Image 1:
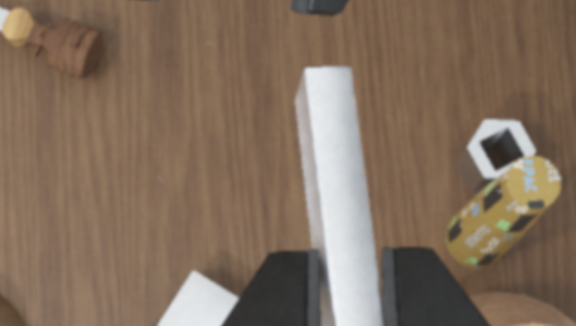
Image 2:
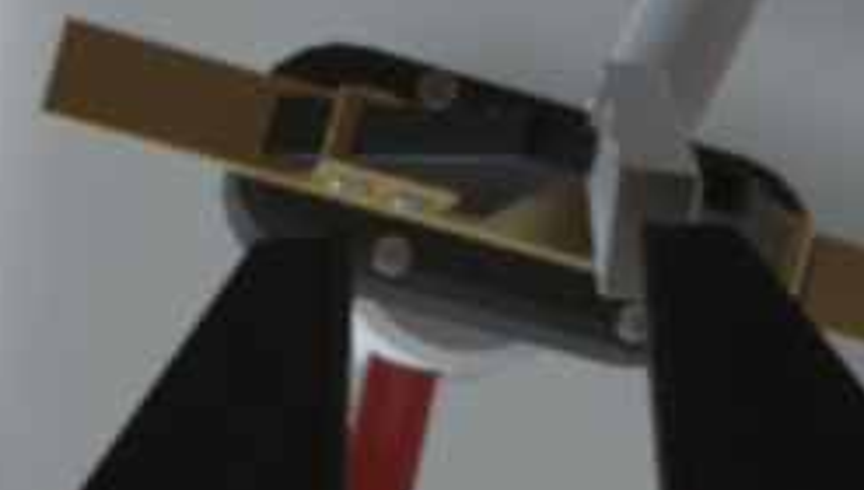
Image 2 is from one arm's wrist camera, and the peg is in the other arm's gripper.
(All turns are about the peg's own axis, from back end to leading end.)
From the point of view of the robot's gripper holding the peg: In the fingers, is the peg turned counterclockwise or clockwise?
clockwise
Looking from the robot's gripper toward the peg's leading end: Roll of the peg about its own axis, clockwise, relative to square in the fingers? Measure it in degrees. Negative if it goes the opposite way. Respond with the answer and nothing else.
+11
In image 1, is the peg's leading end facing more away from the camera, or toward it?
away
